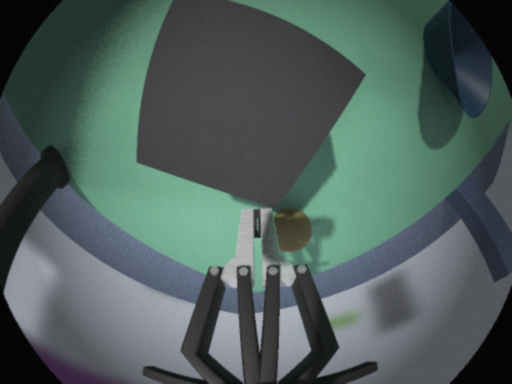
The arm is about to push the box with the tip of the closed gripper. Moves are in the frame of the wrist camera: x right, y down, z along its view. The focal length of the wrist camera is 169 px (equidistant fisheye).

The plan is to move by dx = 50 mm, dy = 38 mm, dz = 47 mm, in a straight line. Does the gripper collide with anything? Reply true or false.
false
